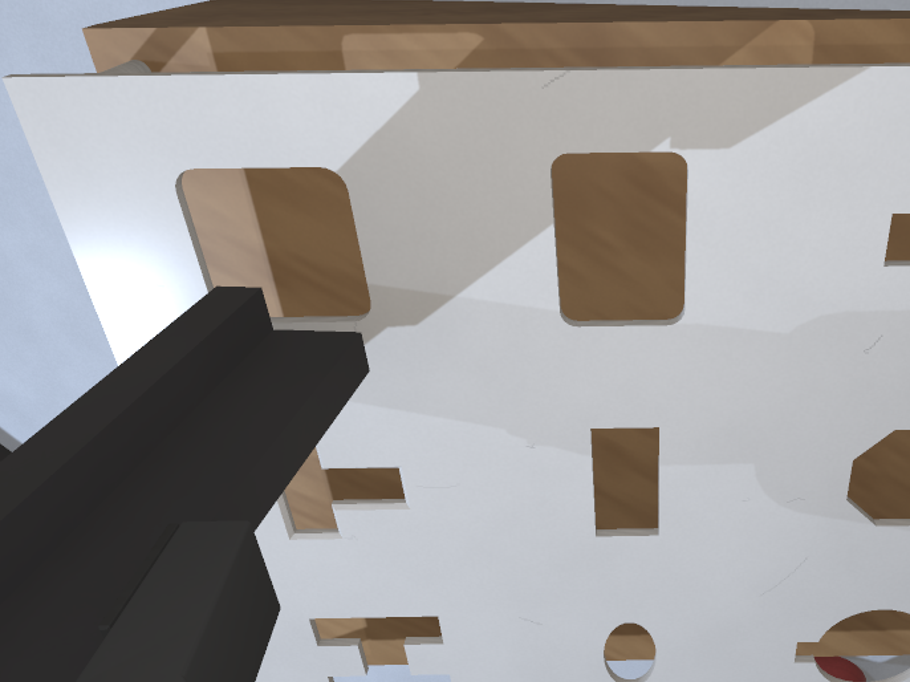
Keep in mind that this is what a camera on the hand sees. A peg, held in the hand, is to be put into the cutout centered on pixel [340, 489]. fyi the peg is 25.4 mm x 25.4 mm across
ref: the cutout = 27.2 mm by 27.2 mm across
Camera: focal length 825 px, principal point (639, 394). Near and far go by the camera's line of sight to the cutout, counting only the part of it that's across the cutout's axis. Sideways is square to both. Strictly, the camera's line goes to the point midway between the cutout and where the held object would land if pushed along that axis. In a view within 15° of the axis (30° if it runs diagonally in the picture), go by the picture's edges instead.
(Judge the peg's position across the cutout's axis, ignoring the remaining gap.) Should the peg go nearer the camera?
No
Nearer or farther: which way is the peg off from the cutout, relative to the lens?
Nearer
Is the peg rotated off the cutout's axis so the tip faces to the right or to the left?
Right
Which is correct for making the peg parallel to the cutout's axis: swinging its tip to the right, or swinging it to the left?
Left
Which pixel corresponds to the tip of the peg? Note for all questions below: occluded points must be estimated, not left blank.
(300, 349)
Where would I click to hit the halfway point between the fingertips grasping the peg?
(81, 571)
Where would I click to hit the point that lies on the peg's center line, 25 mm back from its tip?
(232, 425)
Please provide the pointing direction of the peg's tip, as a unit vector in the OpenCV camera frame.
[0.09, -0.54, 0.84]
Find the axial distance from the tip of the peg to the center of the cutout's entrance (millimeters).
8 mm
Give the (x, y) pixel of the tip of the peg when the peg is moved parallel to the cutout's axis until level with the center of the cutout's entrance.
(313, 330)
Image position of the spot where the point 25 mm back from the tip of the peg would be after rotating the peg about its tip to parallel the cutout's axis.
(249, 425)
